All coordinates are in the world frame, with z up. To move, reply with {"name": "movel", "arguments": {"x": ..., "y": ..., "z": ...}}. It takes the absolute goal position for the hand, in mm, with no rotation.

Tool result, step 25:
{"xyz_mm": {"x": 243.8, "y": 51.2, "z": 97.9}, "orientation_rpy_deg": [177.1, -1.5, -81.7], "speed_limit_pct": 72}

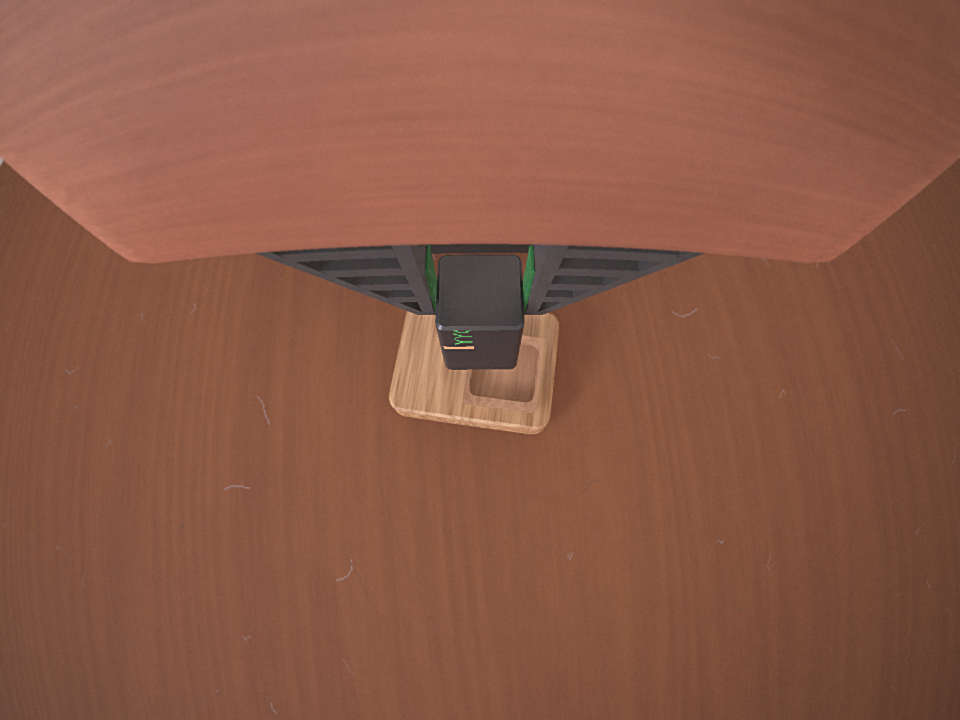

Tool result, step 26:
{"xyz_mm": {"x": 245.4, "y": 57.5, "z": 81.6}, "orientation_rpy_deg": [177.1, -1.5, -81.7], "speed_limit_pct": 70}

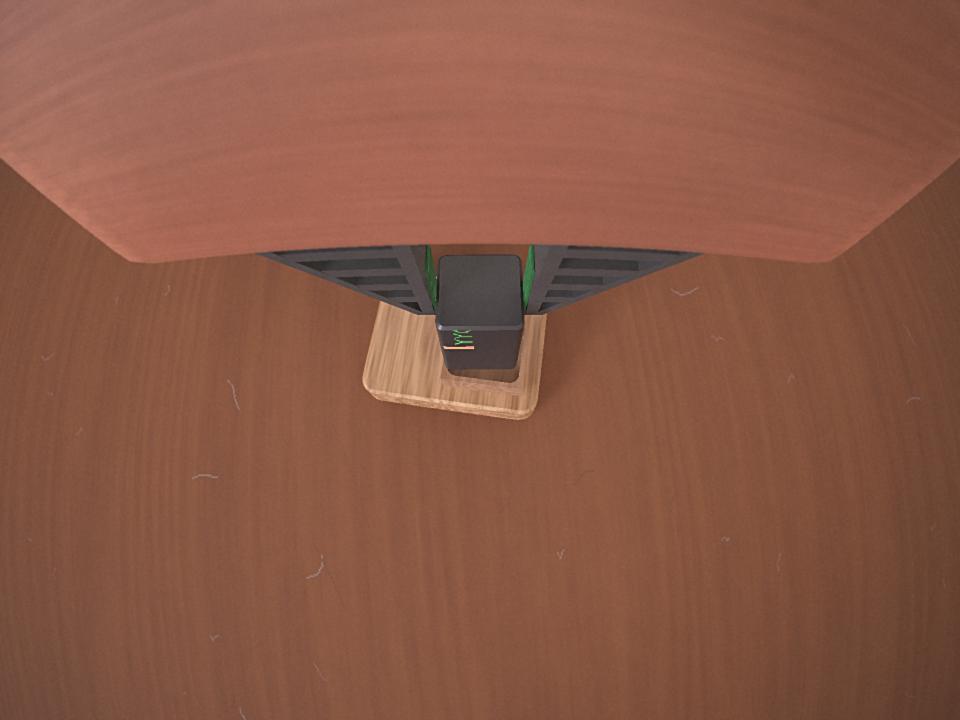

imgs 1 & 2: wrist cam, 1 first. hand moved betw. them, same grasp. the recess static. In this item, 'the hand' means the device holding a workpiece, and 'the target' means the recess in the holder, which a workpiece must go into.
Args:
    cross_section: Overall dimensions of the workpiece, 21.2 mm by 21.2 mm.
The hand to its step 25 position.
{"name": "movel", "arguments": {"x": 243.8, "y": 51.2, "z": 97.9}}
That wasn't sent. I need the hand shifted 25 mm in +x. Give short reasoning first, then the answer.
Now at {"x": 245.4, "y": 57.5, "z": 81.6}
Move by {"x": 25.0, "y": 0.0, "z": 0.0}
x: 245.4 + 25.0 = 270.4
y: 57.5 + 0.0 = 57.5
z: 81.6 + 0.0 = 81.6
Answer: {"name": "movel", "arguments": {"x": 270.4, "y": 57.5, "z": 81.6}}
